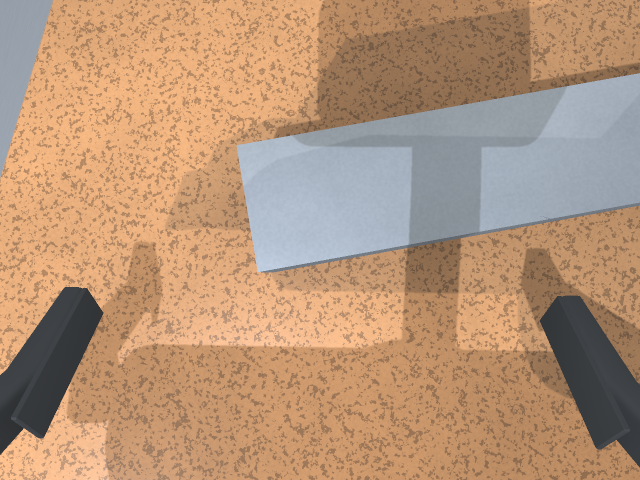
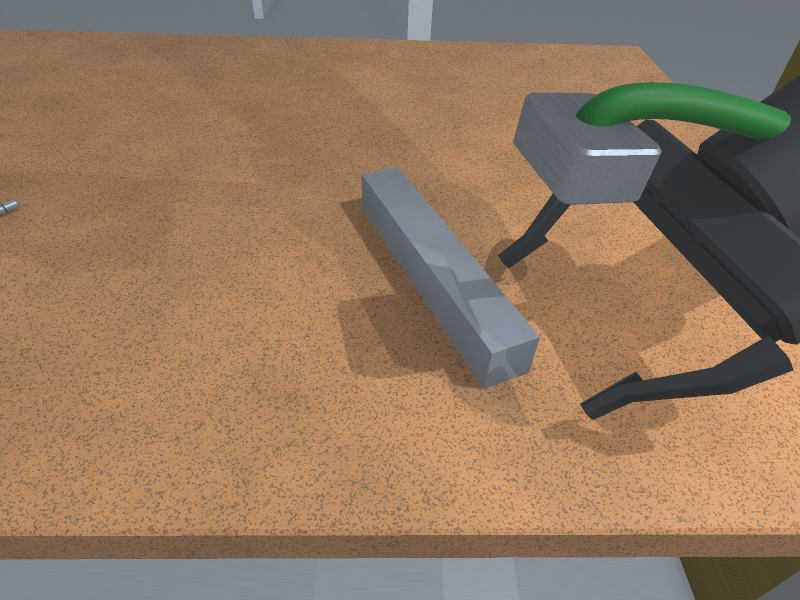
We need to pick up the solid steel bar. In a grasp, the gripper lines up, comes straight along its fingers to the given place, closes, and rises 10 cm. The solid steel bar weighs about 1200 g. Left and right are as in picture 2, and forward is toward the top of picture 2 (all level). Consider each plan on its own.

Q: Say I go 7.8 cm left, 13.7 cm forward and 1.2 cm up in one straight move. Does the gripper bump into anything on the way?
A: Yes

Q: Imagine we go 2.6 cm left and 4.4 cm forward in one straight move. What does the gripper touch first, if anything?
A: The solid steel bar

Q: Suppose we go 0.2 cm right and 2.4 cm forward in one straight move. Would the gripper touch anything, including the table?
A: No

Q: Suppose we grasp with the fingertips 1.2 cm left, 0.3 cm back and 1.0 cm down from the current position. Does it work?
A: No

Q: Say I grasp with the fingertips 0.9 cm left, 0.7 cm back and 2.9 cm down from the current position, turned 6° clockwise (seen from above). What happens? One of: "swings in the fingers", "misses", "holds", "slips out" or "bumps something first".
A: bumps something first

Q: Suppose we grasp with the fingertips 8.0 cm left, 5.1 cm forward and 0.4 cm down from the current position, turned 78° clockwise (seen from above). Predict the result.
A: It's held firmly, and lifts cleanly.
